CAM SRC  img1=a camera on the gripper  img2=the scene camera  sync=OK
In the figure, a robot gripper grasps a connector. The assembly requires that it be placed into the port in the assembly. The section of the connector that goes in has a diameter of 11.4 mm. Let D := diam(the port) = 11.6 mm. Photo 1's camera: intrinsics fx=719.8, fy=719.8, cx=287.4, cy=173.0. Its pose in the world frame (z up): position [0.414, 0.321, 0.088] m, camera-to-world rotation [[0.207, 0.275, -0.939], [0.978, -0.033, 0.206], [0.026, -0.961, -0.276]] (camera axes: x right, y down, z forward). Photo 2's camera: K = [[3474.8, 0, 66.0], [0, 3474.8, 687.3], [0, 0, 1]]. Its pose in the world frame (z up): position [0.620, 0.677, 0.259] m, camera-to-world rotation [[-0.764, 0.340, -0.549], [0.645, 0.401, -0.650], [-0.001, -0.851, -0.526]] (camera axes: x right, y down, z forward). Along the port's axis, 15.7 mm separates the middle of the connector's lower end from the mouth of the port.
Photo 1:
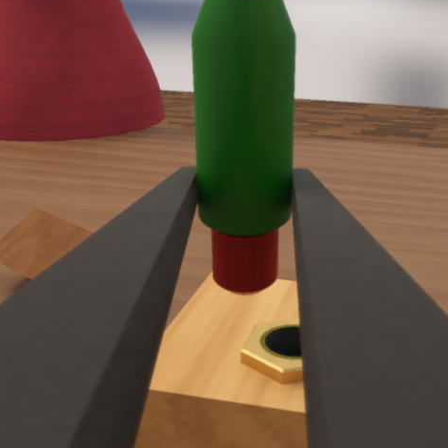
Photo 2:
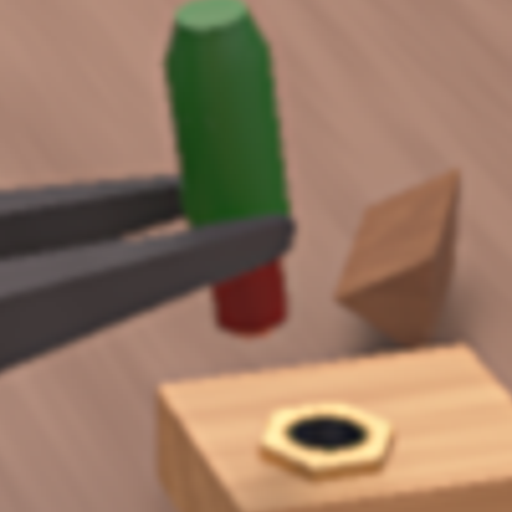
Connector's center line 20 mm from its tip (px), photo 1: x=244, y=179
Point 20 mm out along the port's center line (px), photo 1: x=298, y=243
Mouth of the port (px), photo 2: x=327, y=433
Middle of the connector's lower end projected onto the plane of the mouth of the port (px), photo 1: x=244, y=361
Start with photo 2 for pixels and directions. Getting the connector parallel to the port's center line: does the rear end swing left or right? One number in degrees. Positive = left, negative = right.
-8
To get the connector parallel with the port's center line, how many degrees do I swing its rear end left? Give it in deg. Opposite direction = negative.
-8
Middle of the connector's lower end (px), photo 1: x=245, y=282
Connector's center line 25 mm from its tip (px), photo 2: x=233, y=175
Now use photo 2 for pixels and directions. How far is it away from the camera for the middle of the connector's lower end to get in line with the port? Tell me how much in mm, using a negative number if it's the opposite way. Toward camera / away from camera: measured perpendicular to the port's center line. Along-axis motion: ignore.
-3.6
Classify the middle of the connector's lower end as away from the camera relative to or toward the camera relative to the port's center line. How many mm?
3.6 mm away
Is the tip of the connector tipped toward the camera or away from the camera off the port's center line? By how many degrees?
5° away
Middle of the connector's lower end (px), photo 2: x=253, y=325
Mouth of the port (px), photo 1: x=295, y=341
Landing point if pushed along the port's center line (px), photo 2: x=250, y=420
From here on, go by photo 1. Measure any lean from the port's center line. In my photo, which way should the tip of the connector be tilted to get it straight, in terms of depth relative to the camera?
Toward the camera
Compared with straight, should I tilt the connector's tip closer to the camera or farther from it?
Closer to the camera.
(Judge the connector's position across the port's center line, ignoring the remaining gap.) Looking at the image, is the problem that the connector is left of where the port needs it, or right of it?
It's left of it.
